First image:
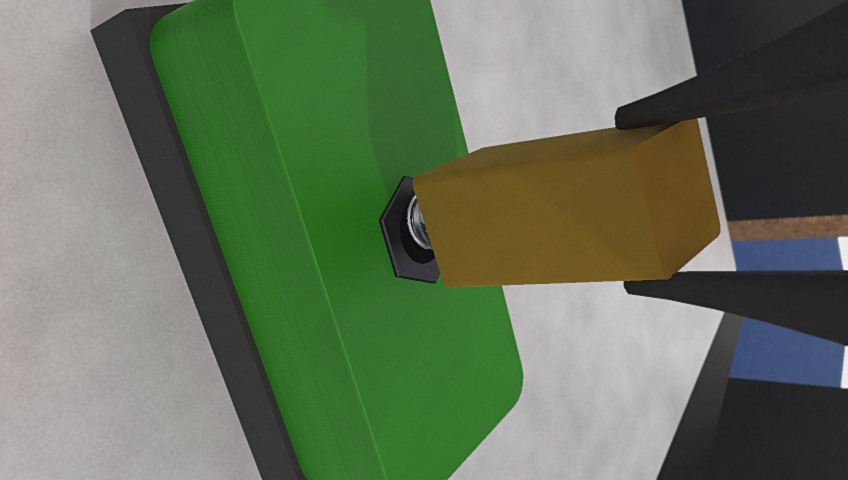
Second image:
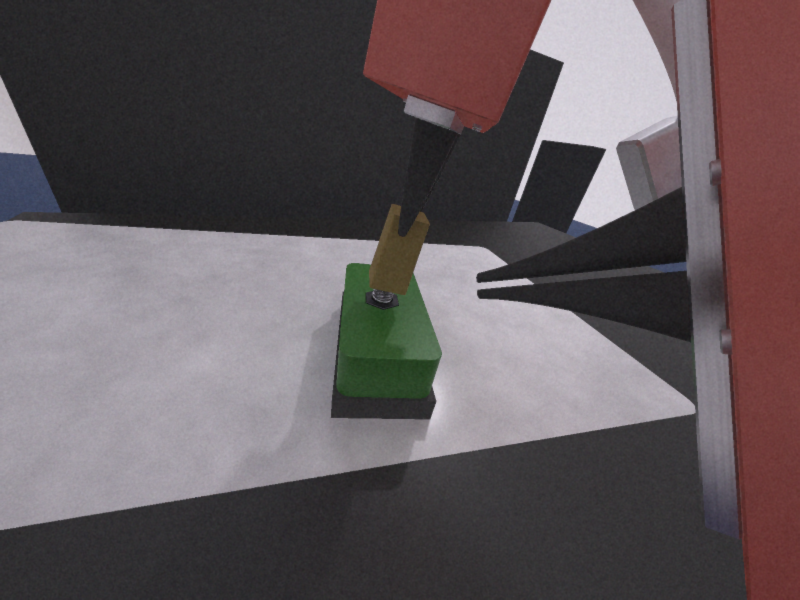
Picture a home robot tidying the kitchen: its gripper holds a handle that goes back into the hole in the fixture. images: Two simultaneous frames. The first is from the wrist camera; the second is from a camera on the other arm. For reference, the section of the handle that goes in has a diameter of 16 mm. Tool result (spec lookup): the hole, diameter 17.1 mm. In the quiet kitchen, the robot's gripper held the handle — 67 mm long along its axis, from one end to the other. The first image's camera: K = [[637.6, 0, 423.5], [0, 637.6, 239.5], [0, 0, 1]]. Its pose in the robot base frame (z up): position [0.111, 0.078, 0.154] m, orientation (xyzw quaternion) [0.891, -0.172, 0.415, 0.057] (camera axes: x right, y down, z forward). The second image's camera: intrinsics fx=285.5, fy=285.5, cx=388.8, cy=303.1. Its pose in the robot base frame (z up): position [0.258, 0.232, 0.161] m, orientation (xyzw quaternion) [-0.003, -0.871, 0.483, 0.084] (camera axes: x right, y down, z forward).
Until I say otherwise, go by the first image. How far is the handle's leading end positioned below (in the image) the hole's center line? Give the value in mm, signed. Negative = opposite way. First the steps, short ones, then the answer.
Leading end at (428, 219), hole at (422, 230)
Gap along the axis ≈ 2.5 mm
Pushed straight in, it lands at (421, 219)
Its miss has a component of 11.1 px up in the image
Scale that way ≈ 3.89 px/mm
Offset = 11.1 / 3.89 = 2.9 mm
Final answer: -2.9

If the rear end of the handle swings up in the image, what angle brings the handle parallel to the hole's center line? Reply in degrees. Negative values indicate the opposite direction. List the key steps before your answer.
Leading end at (428, 219)
50 mm back along its center line: (597, 202)
If it were straight, that would be at (616, 203)
The difference has a component of 2.3 px up in the image
At about 5.01 px/mm, that's 2.3 / 5.01 = 0.5 mm
Its rear end leans asin(0.5 / 50) = 1° that way, so its leading end points down in the image
Final answer: -1

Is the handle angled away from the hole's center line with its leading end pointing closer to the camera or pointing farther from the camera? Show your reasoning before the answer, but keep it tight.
Leading end at (428, 219)
50 mm back along its center line: (597, 202)
If it were straight, that would be at (616, 203)
The difference has a component of 16.5 px closer to the camera
At about 2.14 px/mm, that's 16.5 / 2.14 = 7.7 mm
Its rear end leans asin(7.7 / 50) = 9° that way, so its leading end points farther from the camera
Final answer: Farther

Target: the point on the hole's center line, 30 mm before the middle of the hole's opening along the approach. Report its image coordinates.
(522, 223)

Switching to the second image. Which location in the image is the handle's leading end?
(381, 297)

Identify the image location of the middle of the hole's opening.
(382, 298)

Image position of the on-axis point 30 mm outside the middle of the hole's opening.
(387, 263)

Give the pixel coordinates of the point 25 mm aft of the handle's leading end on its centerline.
(391, 269)

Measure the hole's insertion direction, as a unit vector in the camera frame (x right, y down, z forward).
[-0.14, 0.84, 0.52]

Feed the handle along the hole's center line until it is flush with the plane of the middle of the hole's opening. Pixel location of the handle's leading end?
(381, 299)

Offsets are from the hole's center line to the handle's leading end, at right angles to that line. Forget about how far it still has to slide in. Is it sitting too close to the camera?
Yes
